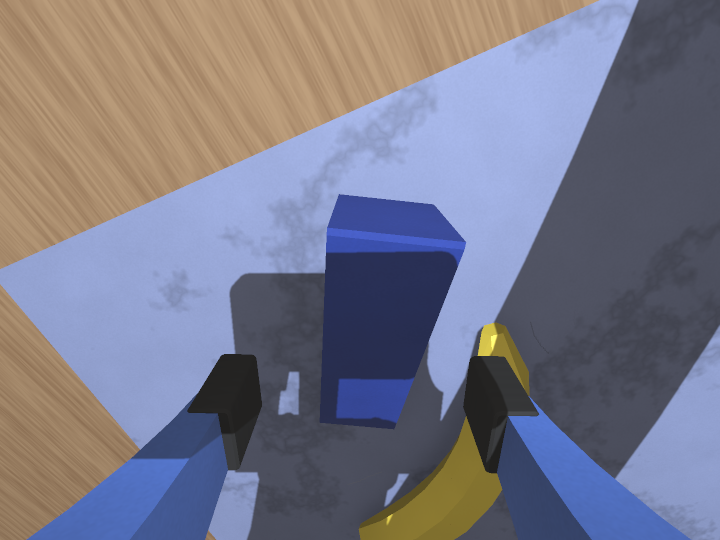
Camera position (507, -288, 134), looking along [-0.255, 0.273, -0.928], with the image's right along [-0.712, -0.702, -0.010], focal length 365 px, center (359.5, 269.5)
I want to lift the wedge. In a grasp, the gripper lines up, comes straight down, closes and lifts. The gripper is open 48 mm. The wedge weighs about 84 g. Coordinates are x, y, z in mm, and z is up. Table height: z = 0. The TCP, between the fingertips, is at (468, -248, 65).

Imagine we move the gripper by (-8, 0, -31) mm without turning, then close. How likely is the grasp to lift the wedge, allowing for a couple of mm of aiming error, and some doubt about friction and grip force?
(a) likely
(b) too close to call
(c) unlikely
b

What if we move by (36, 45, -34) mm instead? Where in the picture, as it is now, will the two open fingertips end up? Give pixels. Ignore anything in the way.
(115, 329) and (261, 330)

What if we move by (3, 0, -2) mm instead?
(251, 367) and (454, 369)
